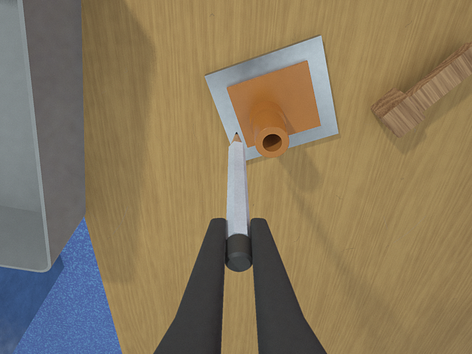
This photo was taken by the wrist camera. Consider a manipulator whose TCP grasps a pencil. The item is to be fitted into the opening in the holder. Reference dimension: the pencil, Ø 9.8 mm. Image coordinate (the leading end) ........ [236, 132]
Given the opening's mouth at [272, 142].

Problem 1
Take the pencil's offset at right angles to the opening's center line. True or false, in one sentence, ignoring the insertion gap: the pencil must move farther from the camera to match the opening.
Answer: True, it must move farther from the camera.

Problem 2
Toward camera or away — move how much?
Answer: 12.8 mm away from the camera.

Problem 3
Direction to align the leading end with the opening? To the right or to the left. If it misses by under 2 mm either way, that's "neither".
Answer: Right

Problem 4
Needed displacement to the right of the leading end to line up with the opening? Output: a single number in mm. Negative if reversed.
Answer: +22.4
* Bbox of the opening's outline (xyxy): [262, 133, 282, 151]
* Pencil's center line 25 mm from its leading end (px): [236, 150]
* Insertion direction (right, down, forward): [0.00, -0.53, 0.85]
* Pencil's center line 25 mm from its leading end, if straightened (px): [236, 150]
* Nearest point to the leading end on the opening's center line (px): [272, 145]
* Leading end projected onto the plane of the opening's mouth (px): [236, 129]
